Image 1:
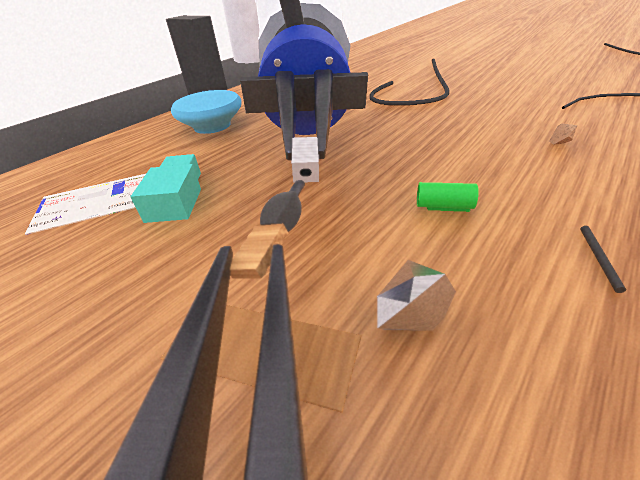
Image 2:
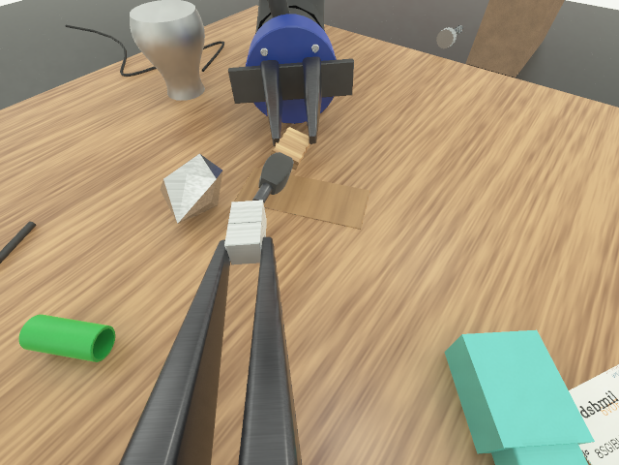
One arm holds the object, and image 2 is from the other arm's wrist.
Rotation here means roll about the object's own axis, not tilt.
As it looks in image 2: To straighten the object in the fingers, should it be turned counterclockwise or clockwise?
Counterclockwise
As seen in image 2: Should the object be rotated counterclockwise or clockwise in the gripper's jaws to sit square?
Counterclockwise
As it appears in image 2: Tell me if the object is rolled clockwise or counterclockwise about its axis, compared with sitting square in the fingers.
Clockwise
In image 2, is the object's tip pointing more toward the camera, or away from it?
Toward
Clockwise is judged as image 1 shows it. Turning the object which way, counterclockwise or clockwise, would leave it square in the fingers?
Clockwise
